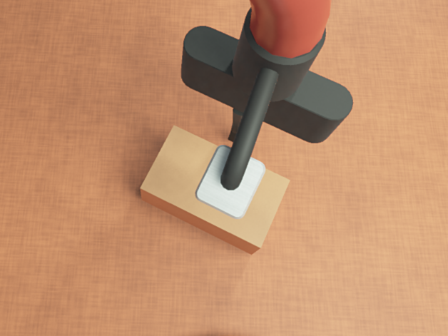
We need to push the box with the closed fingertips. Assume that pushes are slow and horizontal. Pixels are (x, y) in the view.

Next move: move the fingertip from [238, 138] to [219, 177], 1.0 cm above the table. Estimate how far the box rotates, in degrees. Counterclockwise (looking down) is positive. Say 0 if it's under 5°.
0
